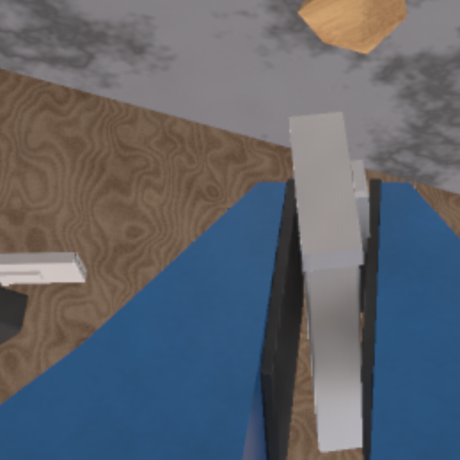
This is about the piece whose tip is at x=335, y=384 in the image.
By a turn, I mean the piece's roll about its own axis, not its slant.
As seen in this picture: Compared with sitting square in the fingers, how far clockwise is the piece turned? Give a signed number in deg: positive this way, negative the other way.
-8.2
